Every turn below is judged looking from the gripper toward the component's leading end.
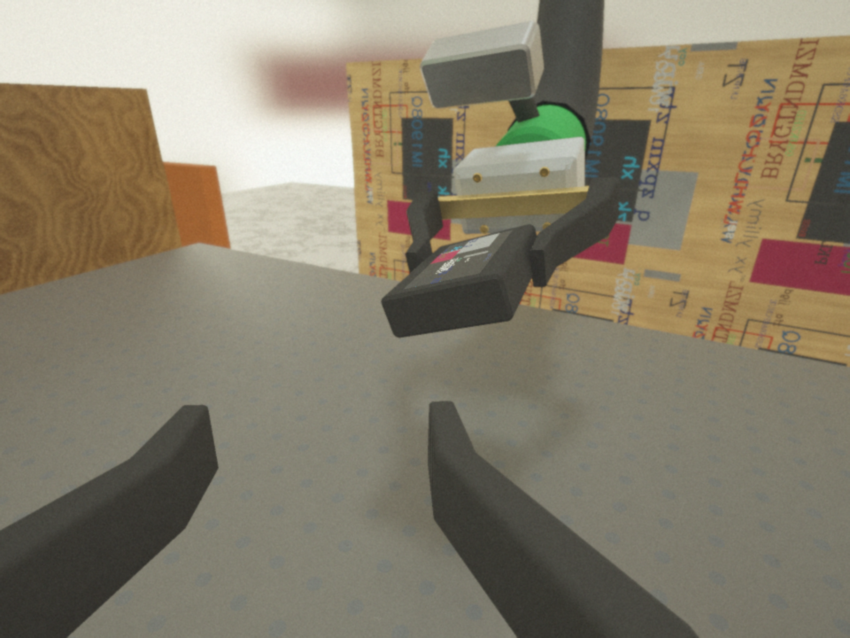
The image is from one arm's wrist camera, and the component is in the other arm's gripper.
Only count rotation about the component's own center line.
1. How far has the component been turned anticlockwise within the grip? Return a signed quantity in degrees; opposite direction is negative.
-11.5
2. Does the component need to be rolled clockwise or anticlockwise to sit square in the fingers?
Anticlockwise
